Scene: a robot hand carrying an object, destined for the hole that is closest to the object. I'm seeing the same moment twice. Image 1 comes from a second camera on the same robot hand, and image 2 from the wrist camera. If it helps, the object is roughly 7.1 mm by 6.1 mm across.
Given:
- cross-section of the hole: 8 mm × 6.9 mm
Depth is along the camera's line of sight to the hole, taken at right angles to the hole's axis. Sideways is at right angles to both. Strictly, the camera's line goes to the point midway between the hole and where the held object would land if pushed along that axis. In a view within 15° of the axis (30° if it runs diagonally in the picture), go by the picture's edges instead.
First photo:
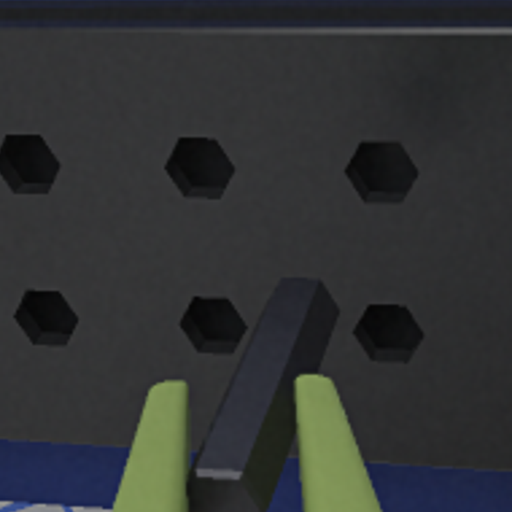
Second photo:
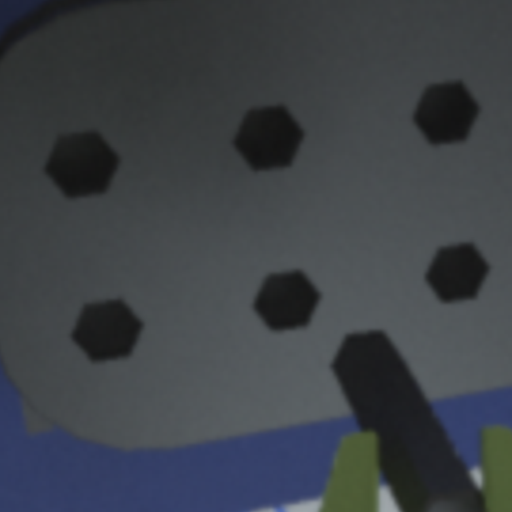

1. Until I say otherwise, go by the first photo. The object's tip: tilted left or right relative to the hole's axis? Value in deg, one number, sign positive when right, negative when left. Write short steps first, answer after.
Tip at (302, 306)
30 mm back along its center line: (234, 472)
If it were straight, that would be at (218, 471)
The difference has a component of 14.8 px right
At about 13.09 px/mm, that's 14.8 / 13.09 = 1.1 mm
Its rear end leans asin(1.1 / 30) = 2° that way, so its tip points left
Answer: -2
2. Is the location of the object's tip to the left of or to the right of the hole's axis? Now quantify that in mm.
left, 1.0 mm
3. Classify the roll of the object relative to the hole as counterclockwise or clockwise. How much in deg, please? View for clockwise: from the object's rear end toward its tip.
clockwise, 2°
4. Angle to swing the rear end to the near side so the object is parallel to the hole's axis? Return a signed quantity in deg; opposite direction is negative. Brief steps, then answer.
Tip at (302, 306)
30 mm back along its center line: (234, 472)
If it were straight, that would be at (218, 471)
The difference has a component of 6.3 px to the near side
At about 10.92 px/mm, that's 6.3 / 10.92 = 0.6 mm
Its rear end leans asin(0.6 / 30) = 1° that way, so its tip points to the far side
Answer: -1
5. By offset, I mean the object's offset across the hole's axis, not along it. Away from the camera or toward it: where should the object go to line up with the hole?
Toward it
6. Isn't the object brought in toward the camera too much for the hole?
No
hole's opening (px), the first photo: (381, 172)
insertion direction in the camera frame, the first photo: [0.24, -0.39, 0.89]
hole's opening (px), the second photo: (286, 301)
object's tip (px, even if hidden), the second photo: (365, 359)
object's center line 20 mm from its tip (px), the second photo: (411, 446)
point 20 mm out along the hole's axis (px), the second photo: (325, 367)
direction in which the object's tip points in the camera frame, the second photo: [-0.24, -0.33, 0.91]
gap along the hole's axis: 26.8 mm
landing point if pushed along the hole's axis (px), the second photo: (308, 271)
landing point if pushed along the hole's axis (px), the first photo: (357, 199)
